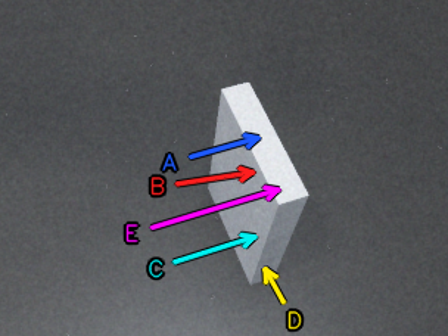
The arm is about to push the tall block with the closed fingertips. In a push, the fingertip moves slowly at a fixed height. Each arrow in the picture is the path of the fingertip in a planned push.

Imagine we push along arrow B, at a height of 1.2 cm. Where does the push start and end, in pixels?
From (177, 183) to (252, 172)

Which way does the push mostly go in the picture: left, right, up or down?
right

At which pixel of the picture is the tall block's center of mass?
(249, 191)

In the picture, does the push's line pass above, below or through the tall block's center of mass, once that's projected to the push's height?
Above it

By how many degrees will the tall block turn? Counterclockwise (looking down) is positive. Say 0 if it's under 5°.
-29
